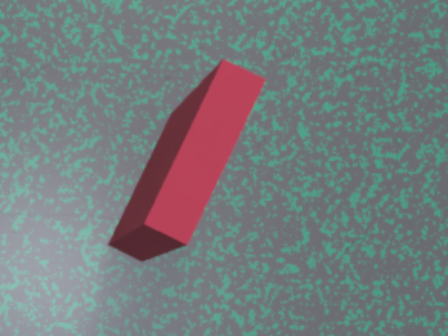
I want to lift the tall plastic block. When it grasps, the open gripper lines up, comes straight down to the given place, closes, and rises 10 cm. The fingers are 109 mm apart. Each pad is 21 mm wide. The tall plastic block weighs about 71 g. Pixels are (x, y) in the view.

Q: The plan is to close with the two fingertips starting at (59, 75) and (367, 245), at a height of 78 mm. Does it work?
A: Yes
